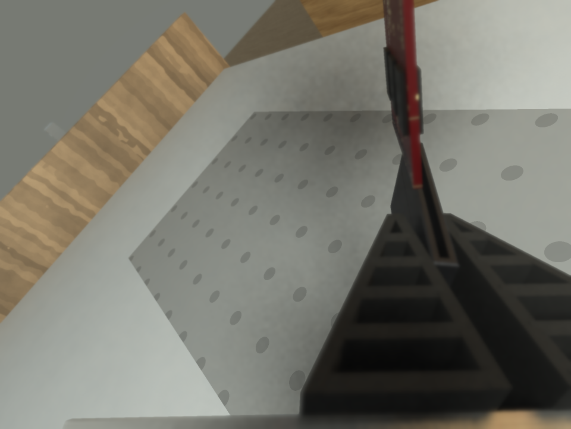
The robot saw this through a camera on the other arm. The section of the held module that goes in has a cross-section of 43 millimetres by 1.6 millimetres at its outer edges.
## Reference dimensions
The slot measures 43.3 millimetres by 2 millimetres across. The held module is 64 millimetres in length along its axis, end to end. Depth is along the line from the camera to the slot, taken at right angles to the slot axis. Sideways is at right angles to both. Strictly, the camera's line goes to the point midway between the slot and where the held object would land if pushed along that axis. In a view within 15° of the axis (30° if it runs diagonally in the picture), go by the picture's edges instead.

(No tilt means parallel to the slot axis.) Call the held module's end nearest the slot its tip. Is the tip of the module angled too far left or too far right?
Too far right
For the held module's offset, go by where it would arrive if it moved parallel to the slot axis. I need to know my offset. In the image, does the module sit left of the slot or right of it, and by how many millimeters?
Left of it, 7 mm
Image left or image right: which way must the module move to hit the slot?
Image right
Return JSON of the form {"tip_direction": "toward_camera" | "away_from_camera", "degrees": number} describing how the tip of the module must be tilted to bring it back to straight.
{"tip_direction": "away_from_camera", "degrees": 7}
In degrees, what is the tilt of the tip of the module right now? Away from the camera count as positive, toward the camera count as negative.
-7°
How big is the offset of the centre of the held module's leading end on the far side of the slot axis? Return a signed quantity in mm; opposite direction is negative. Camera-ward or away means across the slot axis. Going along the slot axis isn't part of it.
+6
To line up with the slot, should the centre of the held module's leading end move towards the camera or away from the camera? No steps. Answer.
Towards
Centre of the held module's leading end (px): [404, 150]
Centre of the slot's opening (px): [427, 190]
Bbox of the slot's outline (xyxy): [411, 144, 450, 258]
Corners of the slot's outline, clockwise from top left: [411, 144], [418, 144], [450, 258], [439, 257]
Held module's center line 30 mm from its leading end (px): [395, 12]
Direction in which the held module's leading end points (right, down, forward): [0.20, 0.86, 0.46]
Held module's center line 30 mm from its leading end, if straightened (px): [435, 13]
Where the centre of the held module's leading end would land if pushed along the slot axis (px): [399, 171]
